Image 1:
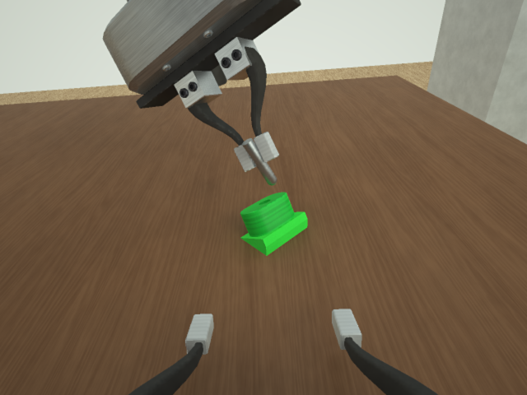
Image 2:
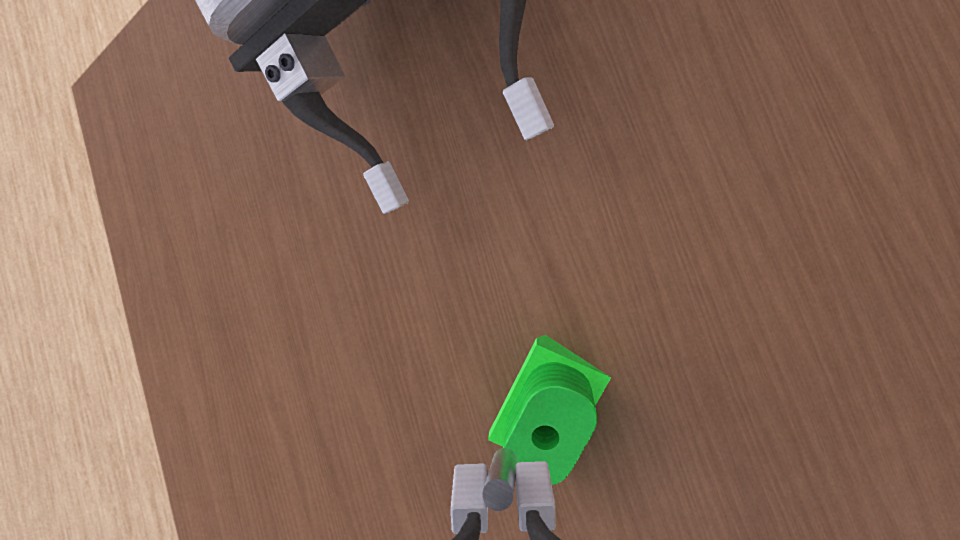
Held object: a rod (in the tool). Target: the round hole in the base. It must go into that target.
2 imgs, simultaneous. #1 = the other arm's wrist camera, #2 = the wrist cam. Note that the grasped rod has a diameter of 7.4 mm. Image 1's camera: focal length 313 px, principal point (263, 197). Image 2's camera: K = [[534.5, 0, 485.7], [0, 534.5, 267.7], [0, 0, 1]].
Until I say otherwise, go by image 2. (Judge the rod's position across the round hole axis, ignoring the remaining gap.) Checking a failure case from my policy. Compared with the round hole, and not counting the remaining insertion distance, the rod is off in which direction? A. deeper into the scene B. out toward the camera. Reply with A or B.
A
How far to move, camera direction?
1.1 mm toward the camera.
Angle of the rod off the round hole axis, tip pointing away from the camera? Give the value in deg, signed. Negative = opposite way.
21
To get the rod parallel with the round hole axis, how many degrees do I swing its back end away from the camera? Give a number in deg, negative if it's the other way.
21
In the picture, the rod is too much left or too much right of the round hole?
Too much left
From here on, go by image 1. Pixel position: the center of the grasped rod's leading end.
(274, 184)
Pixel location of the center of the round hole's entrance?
(264, 202)
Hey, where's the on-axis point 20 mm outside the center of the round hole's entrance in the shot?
(253, 175)
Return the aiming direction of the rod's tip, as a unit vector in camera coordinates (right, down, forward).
[0.50, 0.73, 0.47]
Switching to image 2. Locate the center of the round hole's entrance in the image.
(545, 437)
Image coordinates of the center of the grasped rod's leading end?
(505, 457)
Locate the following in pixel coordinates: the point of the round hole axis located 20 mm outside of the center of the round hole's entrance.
(546, 478)
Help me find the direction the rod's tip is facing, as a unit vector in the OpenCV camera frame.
[0.09, 0.10, 0.99]
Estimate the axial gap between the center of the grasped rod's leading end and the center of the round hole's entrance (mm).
10.2
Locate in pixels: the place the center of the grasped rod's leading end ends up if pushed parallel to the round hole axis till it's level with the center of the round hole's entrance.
(507, 438)
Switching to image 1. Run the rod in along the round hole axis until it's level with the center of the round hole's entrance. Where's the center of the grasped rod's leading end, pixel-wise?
(279, 197)
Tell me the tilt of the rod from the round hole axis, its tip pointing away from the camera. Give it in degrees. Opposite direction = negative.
18
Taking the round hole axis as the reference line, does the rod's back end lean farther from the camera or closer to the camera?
Closer
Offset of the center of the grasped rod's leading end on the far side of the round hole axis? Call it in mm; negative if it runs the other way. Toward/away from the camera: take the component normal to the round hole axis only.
-5.4
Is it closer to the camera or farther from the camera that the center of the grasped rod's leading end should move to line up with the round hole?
Farther
